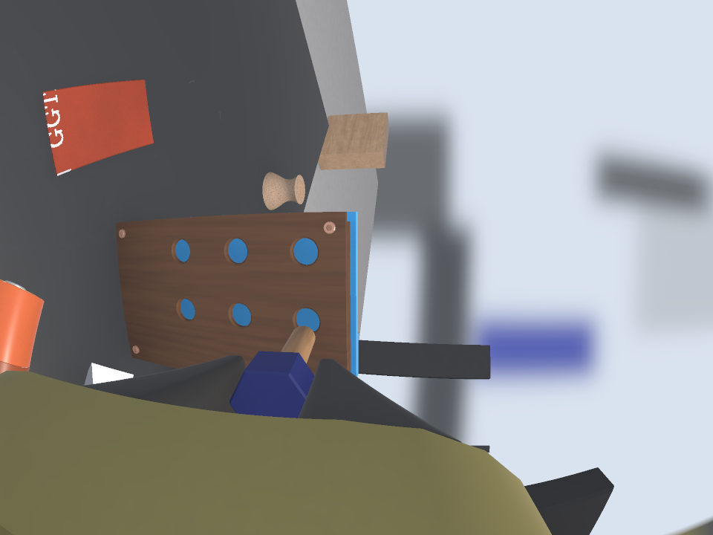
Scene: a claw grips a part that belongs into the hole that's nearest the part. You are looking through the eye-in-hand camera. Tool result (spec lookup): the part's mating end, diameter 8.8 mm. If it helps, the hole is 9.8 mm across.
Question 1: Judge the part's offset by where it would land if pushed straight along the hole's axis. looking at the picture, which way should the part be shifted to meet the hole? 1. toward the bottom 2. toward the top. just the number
2
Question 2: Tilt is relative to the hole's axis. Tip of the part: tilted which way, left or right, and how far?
11° to the left
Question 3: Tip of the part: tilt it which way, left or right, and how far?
11° to the right
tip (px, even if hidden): [303, 336]
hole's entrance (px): [306, 321]
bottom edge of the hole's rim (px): [307, 333]
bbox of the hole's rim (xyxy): [294, 308, 318, 333]
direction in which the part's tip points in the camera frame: [0.00, -0.15, 0.99]
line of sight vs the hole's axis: 26°
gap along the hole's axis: 3 mm
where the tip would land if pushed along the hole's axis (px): [306, 333]
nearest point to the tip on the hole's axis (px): [303, 323]
